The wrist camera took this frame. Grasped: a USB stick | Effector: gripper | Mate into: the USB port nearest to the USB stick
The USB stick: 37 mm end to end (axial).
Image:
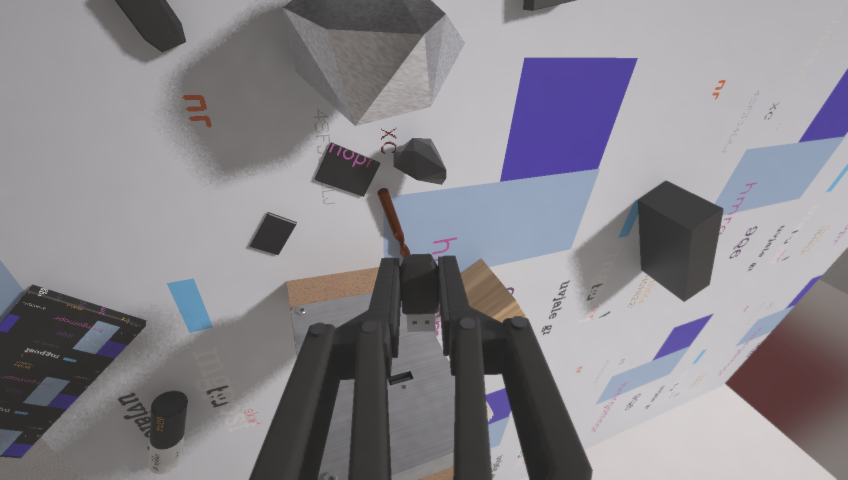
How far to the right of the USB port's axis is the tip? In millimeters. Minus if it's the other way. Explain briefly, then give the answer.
Tip at [421, 328], USB port at [400, 378]
Gap along the axis ≈ 36.8 mm
Pushed straight in, it lands at [413, 380]
Its miss has a component of 13.0 px right
Scale that way ≈ 2.05 px/mm
Offset = 13.0 / 2.05 = 6.3 mm
Answer: +6.3
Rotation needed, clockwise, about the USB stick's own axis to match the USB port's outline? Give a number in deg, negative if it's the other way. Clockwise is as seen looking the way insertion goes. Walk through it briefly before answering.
Across its tip, its midline runs from [407, 328] to [435, 327]
Matched to the USB port, that would run from [408, 332] to [434, 324]
So it's rolled about 21° clockwise
Answer: -21
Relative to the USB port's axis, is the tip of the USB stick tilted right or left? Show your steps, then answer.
Tip at [421, 328]
30 mm back along its center line: [418, 272]
If it were straight, that would be at [429, 274]
The difference has a component of 11.0 px left
At about 2.59 px/mm, that's 11.0 / 2.59 = 4.2 mm
Its tail end leans asin(4.2 / 30) = 8° that way, so its tip points right
Answer: right
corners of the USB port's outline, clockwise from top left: [386, 377], [410, 370], [413, 378], [389, 385]
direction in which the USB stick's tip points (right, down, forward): [0.03, 0.85, 0.53]
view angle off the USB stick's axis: 44 degrees
